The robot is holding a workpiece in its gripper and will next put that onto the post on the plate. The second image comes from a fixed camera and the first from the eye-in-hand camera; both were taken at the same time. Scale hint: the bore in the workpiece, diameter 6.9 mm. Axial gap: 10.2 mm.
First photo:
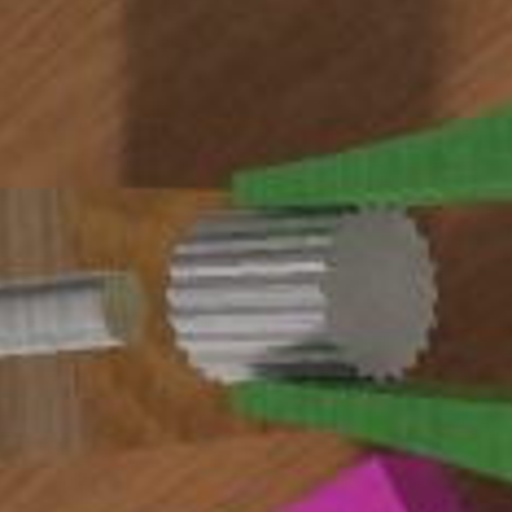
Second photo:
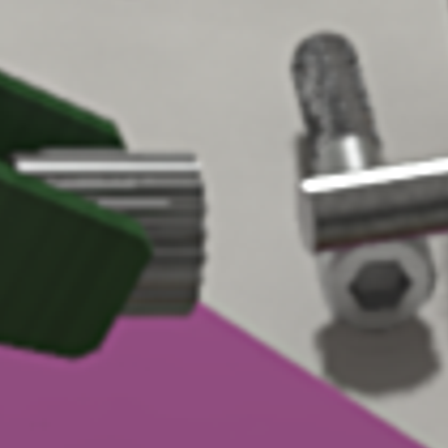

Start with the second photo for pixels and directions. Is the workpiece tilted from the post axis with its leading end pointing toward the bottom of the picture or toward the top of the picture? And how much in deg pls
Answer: Down, 8.0 deg

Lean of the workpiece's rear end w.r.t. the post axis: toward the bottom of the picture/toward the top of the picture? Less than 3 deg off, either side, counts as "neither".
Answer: Up
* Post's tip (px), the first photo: [125, 306]
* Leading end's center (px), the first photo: [225, 296]
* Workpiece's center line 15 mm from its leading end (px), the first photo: [373, 291]
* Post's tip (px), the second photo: [304, 217]
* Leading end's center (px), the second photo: [189, 234]
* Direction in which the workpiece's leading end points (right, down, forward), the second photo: [0.94, 0.05, 0.35]
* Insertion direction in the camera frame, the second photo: [0.93, -0.09, 0.35]
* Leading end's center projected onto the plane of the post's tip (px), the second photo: [304, 217]
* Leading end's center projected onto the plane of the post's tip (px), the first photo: [125, 306]
